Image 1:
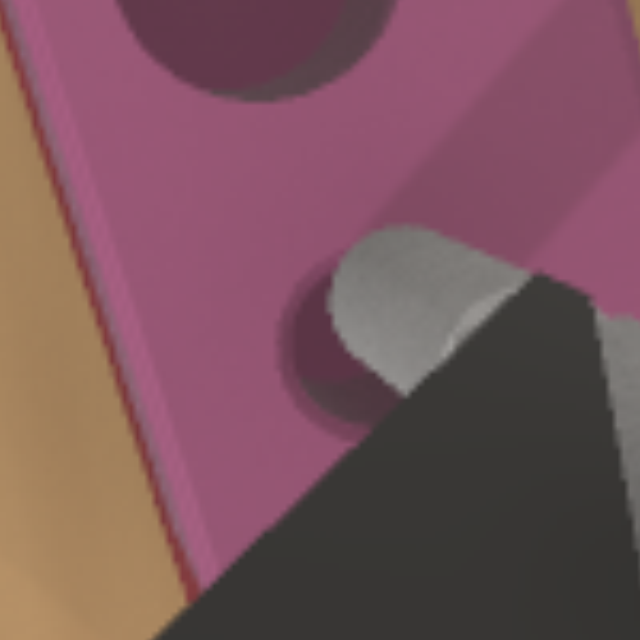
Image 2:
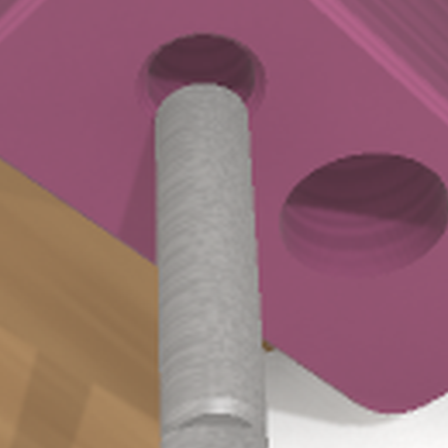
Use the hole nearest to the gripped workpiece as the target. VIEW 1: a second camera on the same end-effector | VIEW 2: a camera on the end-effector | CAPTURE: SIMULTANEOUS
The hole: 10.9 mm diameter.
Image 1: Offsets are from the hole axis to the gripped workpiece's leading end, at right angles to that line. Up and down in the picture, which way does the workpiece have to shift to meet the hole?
Down
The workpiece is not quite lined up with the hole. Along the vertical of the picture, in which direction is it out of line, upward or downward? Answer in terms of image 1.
Upward
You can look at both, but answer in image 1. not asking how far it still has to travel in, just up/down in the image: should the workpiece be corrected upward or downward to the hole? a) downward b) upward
a
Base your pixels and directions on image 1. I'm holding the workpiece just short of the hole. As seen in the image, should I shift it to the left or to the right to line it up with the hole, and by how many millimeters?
To the left, 1.5 mm
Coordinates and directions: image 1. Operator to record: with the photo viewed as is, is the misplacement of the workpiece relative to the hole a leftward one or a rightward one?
Rightward
